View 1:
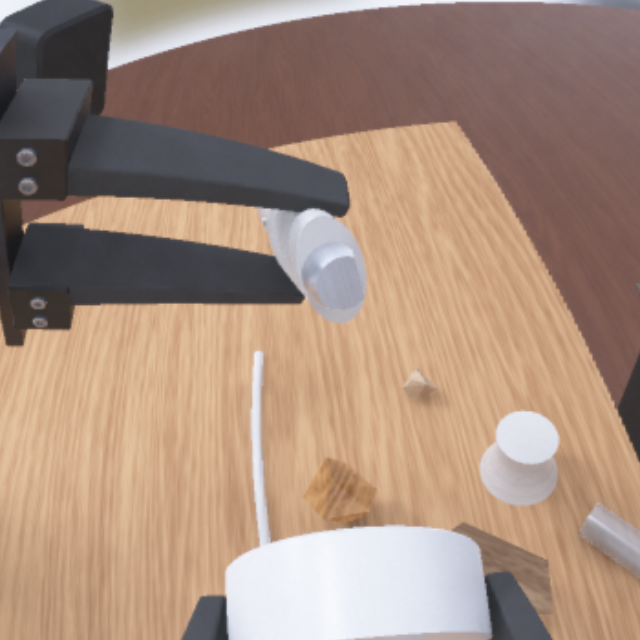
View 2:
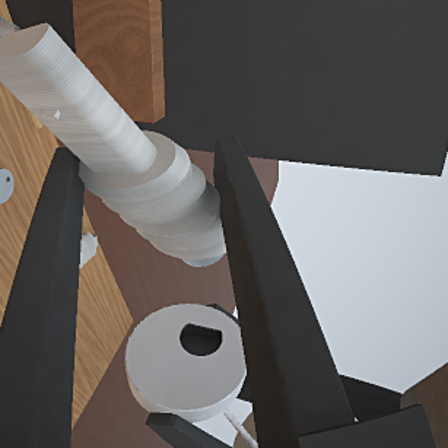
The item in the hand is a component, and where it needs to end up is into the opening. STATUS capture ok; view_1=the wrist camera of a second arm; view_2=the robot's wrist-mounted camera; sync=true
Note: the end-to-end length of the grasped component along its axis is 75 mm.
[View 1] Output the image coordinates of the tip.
(344, 283)

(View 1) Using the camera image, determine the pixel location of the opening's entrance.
(399, 557)

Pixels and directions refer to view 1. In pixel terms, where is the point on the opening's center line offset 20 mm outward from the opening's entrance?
(386, 455)

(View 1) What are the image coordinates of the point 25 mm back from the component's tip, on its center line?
(312, 251)

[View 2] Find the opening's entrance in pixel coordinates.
(201, 337)

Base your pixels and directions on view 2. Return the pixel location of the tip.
(206, 243)

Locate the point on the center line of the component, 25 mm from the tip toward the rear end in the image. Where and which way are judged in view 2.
(160, 197)

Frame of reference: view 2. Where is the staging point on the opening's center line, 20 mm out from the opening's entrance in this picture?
(203, 311)

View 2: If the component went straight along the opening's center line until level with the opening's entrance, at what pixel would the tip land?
(197, 346)

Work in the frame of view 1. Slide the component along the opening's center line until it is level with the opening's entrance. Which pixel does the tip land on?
(376, 560)

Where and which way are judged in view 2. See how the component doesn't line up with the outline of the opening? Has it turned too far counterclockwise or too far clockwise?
clockwise

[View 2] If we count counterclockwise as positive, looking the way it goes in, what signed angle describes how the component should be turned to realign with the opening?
8.0°

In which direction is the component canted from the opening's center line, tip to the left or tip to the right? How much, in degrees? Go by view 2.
27.0° right

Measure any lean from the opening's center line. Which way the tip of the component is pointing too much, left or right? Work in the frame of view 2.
It points too much to the right.

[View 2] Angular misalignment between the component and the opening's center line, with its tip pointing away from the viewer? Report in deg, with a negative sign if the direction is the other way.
11.8

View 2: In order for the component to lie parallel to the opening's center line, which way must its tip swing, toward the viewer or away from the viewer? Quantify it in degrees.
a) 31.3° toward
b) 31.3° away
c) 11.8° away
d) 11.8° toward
d

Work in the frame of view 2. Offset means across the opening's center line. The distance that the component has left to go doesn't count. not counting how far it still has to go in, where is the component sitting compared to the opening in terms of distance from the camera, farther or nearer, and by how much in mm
nearer, 4.0 mm

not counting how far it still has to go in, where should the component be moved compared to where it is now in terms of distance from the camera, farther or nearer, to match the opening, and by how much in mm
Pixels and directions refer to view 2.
farther, 4.0 mm

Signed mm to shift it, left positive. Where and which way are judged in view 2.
-1.0 mm

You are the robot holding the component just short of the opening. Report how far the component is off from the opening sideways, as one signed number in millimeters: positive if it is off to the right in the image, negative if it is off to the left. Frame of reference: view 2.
-1.0 mm

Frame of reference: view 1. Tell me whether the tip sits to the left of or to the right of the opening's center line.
left

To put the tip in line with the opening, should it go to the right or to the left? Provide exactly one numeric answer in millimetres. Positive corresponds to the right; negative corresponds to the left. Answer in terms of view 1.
4.1
